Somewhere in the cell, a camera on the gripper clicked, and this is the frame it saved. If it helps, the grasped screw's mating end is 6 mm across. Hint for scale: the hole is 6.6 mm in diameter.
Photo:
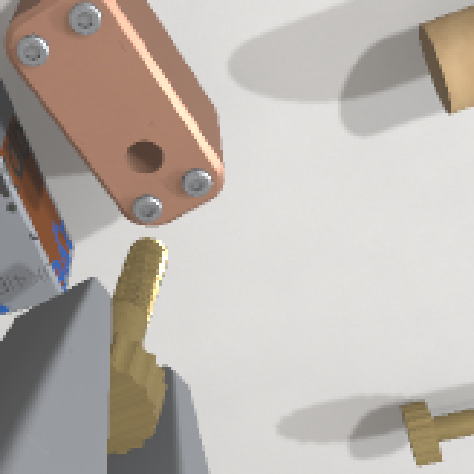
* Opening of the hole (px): (144, 157)
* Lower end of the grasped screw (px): (149, 253)
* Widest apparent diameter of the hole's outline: 38 px
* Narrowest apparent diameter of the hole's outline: 33 px
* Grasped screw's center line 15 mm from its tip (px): (129, 313)
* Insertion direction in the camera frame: [0.03, -0.52, 0.85]
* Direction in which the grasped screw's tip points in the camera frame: [0.20, -0.49, 0.85]
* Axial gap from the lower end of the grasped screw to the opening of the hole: 25 mm
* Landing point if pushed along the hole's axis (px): (151, 172)
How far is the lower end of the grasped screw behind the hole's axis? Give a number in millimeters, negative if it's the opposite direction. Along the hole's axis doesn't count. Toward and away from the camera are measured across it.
+3
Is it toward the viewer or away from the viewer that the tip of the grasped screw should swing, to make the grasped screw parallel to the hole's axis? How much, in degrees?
1° toward
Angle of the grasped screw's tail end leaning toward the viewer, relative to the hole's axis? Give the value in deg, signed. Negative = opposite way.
+1
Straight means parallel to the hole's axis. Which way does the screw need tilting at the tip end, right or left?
Left
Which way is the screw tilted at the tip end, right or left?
Right
